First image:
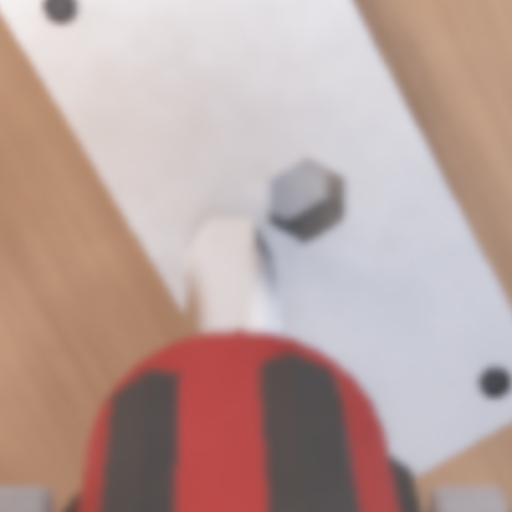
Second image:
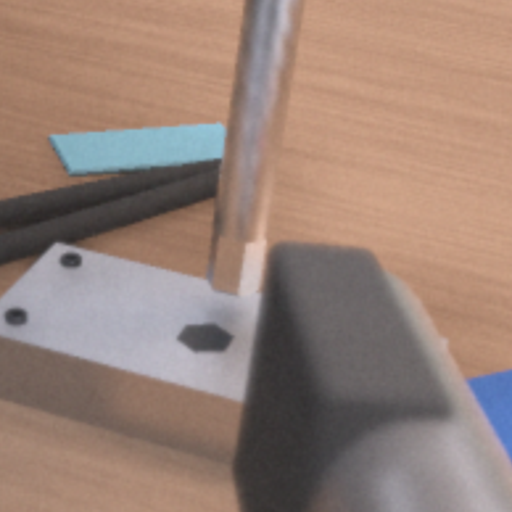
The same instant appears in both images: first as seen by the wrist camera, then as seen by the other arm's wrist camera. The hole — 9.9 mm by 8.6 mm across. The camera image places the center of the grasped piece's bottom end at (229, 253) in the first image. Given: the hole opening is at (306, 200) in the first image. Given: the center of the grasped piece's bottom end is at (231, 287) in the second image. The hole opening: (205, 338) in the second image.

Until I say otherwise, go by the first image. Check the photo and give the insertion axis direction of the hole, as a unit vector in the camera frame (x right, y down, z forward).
[-0.14, -0.38, 0.91]

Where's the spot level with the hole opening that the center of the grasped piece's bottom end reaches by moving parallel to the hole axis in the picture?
(223, 243)

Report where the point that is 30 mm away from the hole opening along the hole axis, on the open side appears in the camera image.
(366, 271)

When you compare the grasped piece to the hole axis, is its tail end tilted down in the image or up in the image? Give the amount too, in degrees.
Down, 4°

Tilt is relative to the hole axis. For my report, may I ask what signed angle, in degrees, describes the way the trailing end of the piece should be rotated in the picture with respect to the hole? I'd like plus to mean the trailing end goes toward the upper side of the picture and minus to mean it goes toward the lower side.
+4°

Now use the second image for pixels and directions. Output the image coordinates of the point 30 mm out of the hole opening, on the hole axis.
(220, 174)

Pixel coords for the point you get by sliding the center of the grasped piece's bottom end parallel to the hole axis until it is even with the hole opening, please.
(229, 309)

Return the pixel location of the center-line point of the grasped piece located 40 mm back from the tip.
(266, 56)

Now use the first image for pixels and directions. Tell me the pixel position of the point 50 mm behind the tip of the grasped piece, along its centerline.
(236, 446)

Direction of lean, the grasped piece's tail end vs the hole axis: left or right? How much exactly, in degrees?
Left, 8°

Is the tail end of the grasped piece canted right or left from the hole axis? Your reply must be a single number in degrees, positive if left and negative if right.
8

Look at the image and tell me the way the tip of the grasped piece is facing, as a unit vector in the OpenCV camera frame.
[0.00, -0.46, 0.89]

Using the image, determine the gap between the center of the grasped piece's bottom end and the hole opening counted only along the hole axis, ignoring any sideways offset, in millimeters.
4.5 mm

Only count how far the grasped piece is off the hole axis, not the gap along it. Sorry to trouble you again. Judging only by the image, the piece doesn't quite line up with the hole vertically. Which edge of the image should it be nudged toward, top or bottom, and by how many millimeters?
Top, 4.4 mm

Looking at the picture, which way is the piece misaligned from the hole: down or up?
Down
